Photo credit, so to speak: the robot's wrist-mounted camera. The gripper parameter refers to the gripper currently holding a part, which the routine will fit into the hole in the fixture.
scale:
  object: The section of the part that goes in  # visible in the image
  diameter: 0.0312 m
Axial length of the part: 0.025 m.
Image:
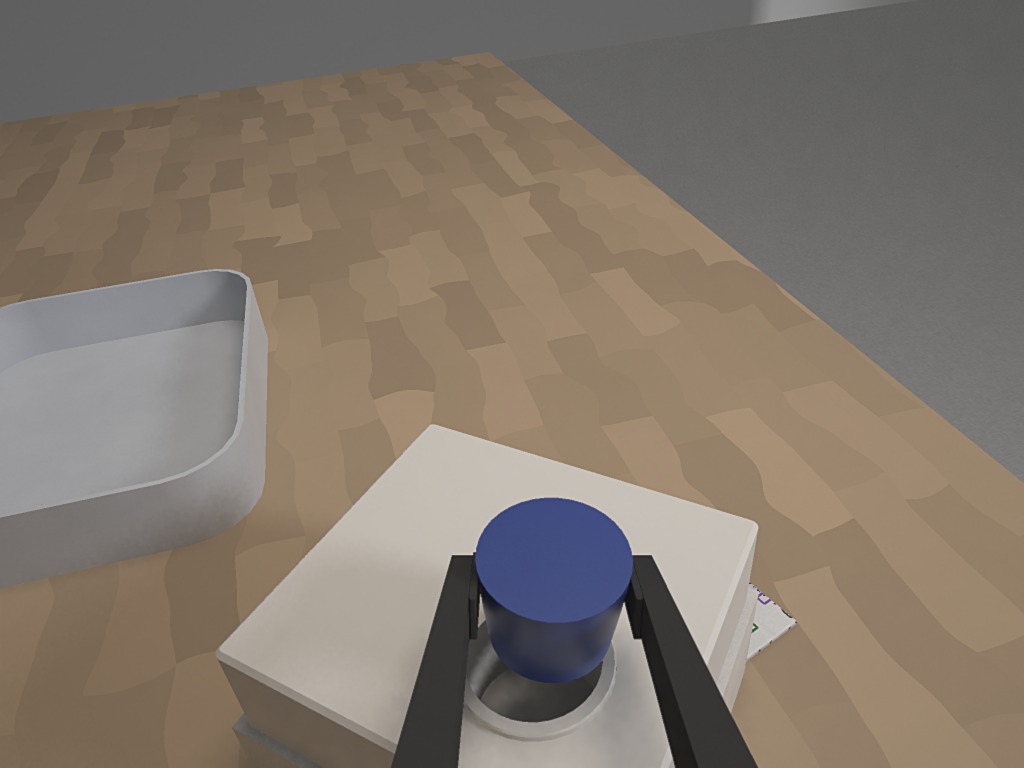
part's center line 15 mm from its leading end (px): (552, 585)
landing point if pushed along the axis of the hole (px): (551, 645)
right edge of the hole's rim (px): (602, 652)
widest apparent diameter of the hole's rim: 137 px
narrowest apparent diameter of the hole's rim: 120 px
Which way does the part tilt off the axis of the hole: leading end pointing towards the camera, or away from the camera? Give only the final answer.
away
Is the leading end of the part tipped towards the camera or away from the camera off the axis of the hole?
away
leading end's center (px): (550, 626)
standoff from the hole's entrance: 7 mm
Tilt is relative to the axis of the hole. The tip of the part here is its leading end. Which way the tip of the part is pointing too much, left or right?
It points too much to the left.
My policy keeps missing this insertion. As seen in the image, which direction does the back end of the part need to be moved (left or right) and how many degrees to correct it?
Left, 4 degrees
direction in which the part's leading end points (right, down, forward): [0.00, 0.79, 0.62]
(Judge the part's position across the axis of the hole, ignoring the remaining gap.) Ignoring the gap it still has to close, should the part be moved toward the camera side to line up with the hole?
Yes
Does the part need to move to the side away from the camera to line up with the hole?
No
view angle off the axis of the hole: 34°
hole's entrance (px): (533, 657)
